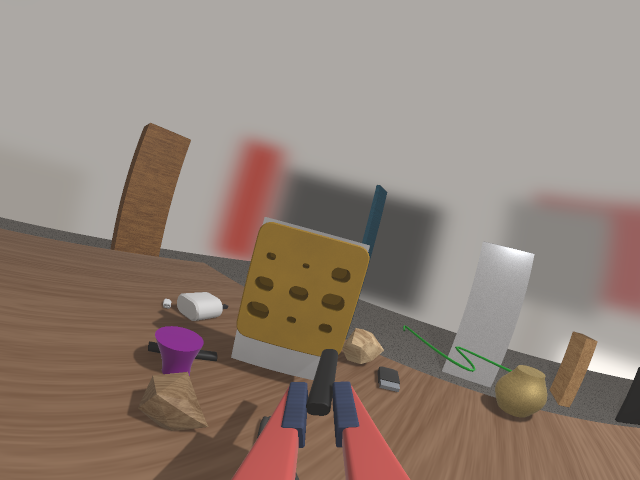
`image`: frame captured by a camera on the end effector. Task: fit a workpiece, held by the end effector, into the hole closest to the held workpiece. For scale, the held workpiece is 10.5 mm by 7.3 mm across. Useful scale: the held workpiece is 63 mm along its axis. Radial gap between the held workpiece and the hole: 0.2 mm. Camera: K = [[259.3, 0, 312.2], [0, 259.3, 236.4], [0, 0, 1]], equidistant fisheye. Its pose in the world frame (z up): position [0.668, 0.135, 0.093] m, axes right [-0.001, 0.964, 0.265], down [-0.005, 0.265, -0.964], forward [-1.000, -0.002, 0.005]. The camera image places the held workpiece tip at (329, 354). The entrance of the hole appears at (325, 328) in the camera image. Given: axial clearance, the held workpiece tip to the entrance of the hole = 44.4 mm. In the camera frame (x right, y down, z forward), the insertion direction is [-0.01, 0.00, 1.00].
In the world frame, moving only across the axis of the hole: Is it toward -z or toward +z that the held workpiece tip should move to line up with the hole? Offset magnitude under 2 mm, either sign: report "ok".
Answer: ok
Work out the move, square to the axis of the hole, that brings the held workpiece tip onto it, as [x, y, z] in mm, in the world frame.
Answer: [0.0, -0.9, 1.1]
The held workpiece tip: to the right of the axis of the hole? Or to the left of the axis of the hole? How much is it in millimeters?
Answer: right, 0.3 mm
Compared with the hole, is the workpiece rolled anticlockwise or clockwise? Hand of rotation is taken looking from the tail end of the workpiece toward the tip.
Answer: anticlockwise
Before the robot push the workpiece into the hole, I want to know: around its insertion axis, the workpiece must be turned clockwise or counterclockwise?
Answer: Clockwise
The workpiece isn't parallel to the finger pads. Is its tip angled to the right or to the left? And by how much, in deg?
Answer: right, 6.7°
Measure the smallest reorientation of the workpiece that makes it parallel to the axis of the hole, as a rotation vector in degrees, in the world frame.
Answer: [0, 1, 9]
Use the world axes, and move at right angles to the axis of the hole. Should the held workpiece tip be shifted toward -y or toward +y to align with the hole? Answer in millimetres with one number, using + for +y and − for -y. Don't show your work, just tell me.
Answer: -0.9
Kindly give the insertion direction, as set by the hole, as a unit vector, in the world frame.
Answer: [-1.00, -0.01, 0.00]
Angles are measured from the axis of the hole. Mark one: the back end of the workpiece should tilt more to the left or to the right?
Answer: right
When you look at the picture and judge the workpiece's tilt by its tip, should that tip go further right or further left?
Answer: The tip should go further left.
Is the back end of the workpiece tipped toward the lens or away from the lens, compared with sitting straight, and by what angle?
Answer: Toward the lens, 4.5°
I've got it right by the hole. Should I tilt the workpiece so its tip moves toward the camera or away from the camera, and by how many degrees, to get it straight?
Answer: Tip toward the camera, 4.5°
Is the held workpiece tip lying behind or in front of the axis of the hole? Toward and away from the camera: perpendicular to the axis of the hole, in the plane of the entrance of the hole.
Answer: behind
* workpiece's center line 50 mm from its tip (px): (321, 394)
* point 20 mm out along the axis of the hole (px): (326, 337)
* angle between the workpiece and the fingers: 7.5°
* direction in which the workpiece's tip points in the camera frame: [0.14, 0.06, 0.99]
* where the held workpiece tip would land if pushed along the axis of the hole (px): (325, 330)
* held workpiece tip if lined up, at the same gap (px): (329, 352)
